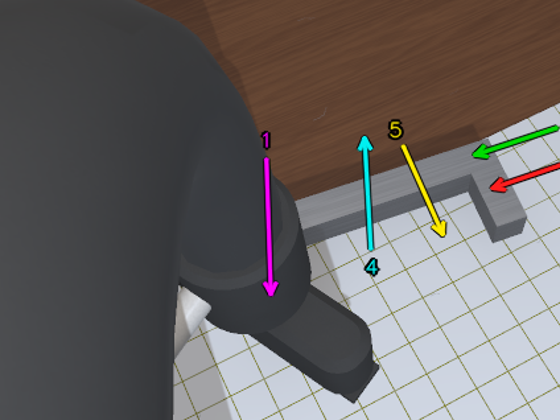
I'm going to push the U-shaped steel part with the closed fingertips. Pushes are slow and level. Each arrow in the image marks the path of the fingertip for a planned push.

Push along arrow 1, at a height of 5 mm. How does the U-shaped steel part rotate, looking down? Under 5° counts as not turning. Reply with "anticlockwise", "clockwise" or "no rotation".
anticlockwise
